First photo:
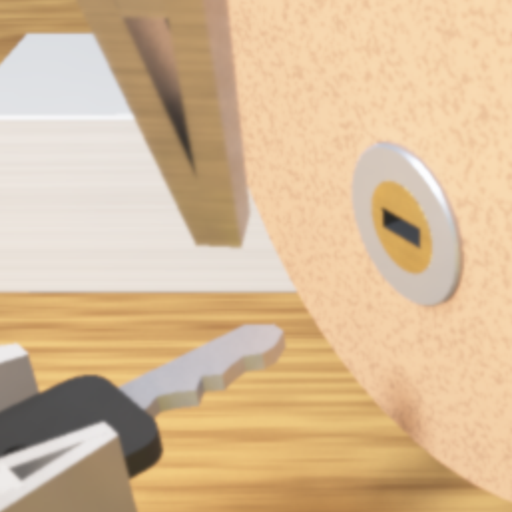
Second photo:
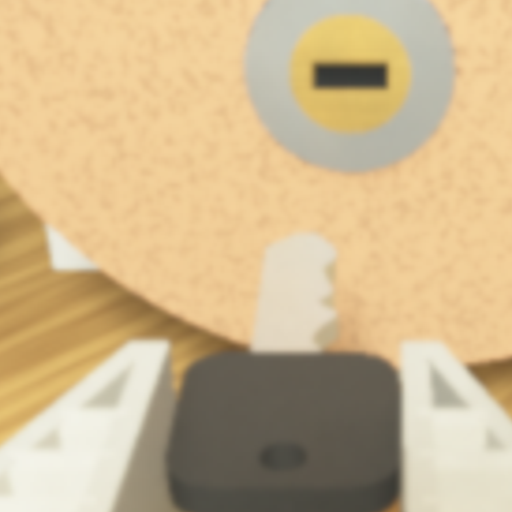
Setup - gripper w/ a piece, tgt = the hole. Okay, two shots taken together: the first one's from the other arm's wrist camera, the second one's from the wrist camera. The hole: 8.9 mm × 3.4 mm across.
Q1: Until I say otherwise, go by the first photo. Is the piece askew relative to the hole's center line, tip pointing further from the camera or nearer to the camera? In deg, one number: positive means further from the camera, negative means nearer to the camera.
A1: 0
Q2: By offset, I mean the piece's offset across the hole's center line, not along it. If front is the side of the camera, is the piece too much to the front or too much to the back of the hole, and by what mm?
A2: Too much to the back, 10.3 mm.
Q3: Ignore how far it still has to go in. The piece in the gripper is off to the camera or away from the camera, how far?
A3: Away from the camera, 10.3 mm.
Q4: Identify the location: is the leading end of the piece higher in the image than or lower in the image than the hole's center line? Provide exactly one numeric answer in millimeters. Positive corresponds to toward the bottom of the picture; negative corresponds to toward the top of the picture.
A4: 7.2
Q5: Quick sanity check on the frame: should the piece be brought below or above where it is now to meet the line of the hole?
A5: Above
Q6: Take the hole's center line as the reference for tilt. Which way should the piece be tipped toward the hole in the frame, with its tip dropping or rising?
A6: dropping
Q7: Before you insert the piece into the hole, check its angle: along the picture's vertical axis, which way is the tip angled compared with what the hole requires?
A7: Up
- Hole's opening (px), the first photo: (401, 227)
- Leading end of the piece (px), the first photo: (279, 335)
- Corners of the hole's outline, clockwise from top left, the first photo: (381, 206), (420, 228), (421, 249), (383, 227)
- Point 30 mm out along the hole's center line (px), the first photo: (222, 303)
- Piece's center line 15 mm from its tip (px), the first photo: (189, 381)
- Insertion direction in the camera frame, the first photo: [0.76, -0.37, 0.54]
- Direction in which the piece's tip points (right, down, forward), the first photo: [0.74, -0.41, 0.53]
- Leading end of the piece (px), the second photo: (305, 245)
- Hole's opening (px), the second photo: (349, 75)
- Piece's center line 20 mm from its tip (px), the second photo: (296, 345)
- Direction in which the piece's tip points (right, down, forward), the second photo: [0.00, -0.62, 0.79]
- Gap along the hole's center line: 19.6 mm
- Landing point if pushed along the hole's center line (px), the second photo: (317, 170)
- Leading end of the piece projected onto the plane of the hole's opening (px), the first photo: (388, 286)
